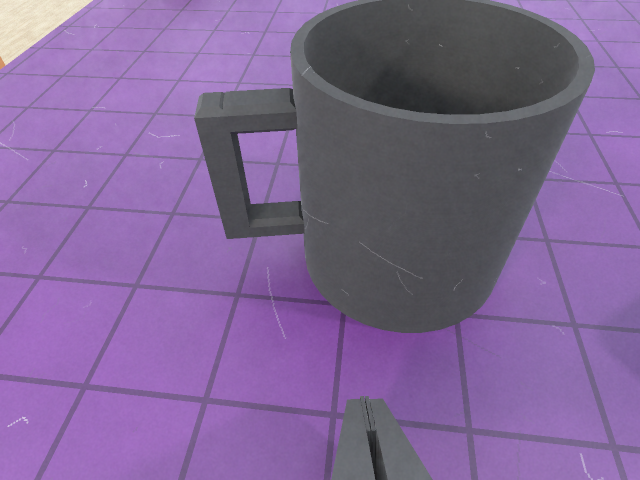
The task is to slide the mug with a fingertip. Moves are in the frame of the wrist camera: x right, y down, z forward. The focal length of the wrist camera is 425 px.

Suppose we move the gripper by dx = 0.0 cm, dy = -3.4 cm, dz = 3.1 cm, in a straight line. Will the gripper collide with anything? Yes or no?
Yes
